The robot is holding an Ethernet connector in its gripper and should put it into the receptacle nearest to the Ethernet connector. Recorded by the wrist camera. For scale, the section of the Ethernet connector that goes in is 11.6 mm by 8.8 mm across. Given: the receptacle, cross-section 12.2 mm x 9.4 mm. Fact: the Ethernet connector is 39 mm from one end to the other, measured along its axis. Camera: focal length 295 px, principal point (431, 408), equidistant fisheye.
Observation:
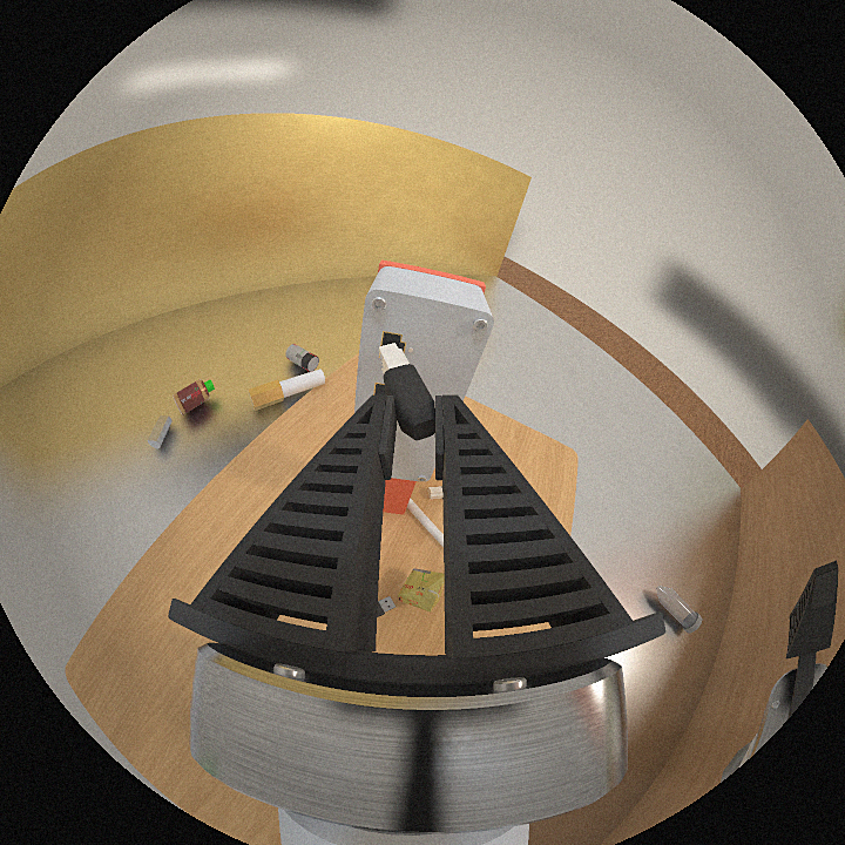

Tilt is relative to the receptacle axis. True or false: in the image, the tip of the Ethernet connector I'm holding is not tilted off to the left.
False
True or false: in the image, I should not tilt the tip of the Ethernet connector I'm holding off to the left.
True
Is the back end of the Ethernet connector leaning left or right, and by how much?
Right, 23°
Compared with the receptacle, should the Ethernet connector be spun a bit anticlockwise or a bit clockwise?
clockwise
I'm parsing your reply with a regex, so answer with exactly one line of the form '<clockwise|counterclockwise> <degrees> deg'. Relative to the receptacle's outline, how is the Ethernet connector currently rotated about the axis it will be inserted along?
counterclockwise 13 deg
